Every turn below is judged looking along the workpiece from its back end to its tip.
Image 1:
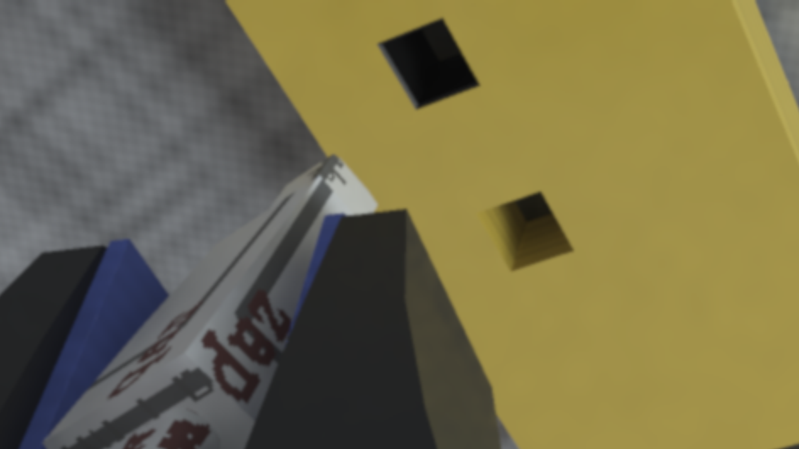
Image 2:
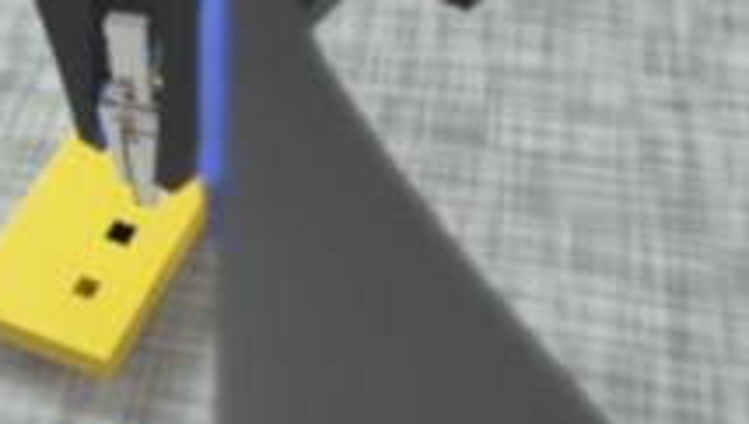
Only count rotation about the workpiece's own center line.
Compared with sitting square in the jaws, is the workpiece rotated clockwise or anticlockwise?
anticlockwise

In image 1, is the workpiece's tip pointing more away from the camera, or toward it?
away

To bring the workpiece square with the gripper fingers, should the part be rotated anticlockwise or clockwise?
clockwise
